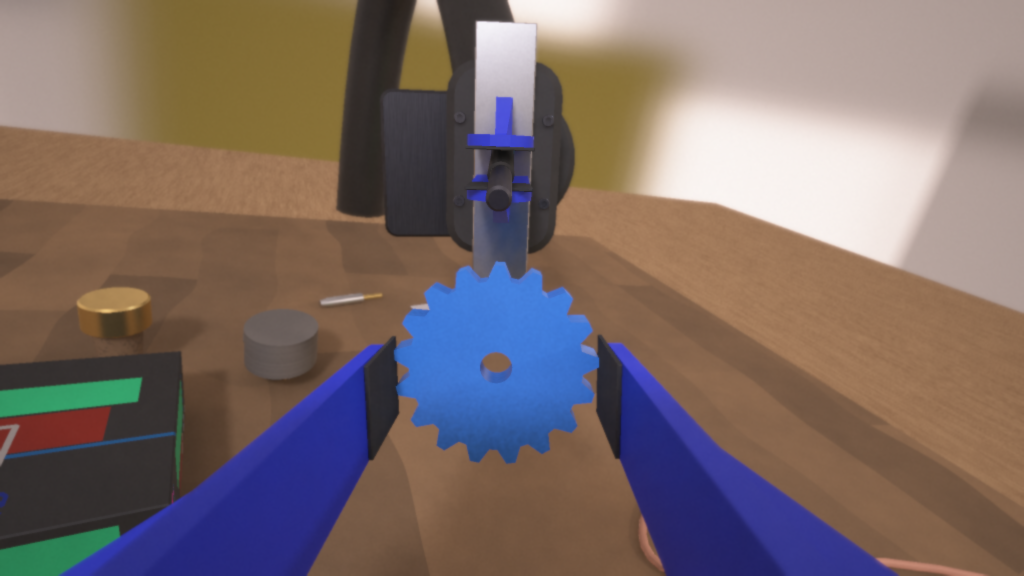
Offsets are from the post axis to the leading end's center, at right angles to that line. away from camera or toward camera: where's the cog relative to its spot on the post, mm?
away from camera, 34 mm

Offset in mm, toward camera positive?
-34 mm

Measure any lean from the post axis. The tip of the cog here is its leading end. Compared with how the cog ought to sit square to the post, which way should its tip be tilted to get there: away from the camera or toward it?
Toward it

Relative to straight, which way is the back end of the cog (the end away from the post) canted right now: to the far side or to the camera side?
Camera side
